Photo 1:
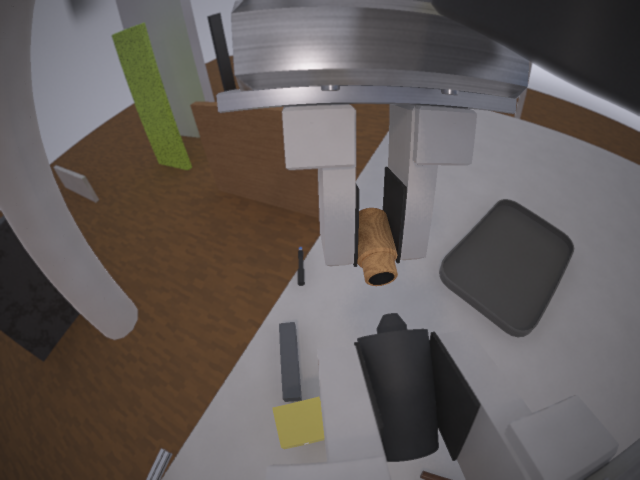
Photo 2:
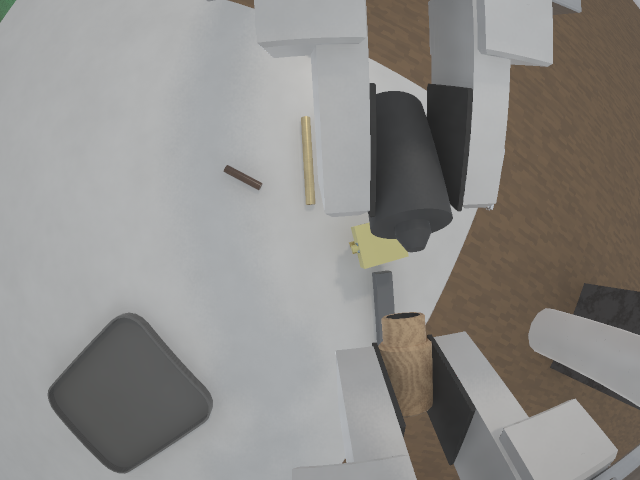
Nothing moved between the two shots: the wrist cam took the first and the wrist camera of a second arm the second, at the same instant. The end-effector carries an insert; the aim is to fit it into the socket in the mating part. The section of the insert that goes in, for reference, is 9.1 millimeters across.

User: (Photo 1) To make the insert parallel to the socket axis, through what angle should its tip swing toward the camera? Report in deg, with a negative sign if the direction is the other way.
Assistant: -11

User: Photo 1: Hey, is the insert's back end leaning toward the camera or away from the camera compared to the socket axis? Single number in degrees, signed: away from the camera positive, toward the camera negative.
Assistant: 11

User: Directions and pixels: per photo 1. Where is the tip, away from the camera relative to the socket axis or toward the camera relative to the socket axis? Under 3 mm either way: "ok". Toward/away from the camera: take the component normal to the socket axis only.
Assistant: toward

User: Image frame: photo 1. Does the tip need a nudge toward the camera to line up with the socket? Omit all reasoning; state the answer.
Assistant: no

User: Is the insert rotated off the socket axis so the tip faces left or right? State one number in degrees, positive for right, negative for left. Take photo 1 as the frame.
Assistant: 4
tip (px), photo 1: [390, 314]
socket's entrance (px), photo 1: [381, 278]
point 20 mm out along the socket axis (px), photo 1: [392, 332]
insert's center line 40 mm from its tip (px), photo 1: [402, 445]
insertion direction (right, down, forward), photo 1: [-0.09, -0.81, 0.58]
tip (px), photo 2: [415, 249]
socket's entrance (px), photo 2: [403, 315]
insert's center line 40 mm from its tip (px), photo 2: [390, 119]
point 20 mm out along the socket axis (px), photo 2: [396, 242]
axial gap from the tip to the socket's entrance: 1.7 cm
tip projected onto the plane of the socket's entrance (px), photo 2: [421, 319]
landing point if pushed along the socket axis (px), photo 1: [380, 265]
